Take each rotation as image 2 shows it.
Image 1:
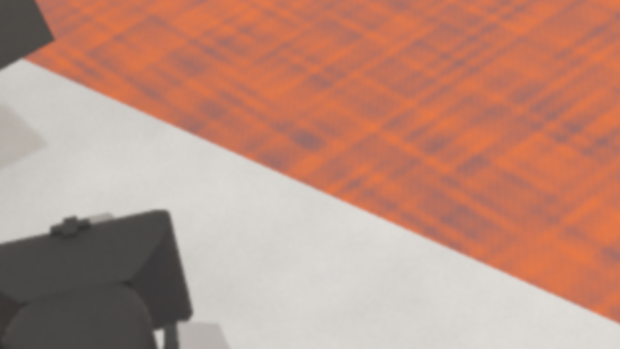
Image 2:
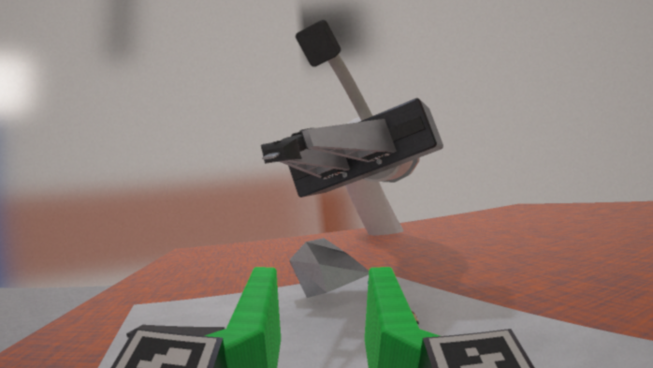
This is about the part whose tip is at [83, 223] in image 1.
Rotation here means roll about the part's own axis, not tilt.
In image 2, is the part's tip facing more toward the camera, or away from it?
toward
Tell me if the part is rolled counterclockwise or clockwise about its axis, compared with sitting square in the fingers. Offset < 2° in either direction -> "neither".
clockwise
